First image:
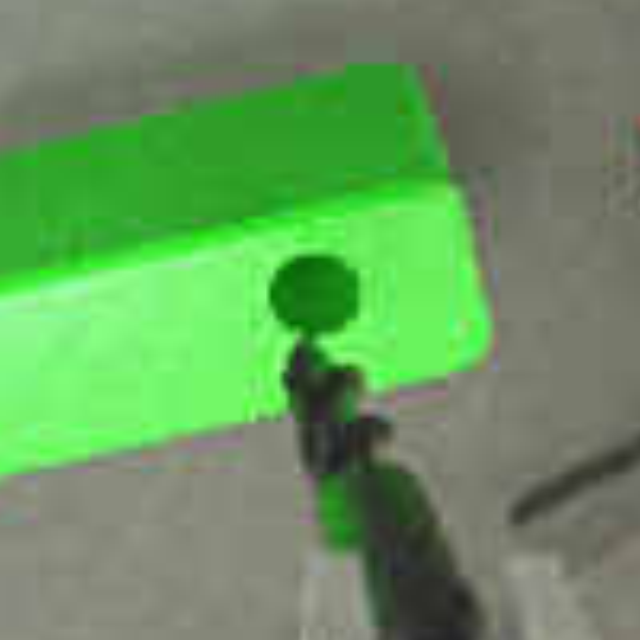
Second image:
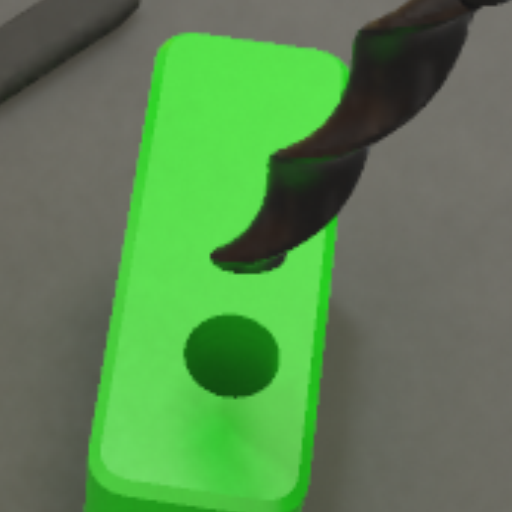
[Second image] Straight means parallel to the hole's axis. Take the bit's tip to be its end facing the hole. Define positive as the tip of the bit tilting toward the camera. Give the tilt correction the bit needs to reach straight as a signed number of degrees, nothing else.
4

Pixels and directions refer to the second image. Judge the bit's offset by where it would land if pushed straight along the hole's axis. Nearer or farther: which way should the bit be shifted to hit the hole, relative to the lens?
Nearer

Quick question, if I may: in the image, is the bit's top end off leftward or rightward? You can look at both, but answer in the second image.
It is off 14° rightward.

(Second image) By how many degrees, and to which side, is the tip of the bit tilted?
14° to the left

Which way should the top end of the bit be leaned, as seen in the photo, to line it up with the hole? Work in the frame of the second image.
Left
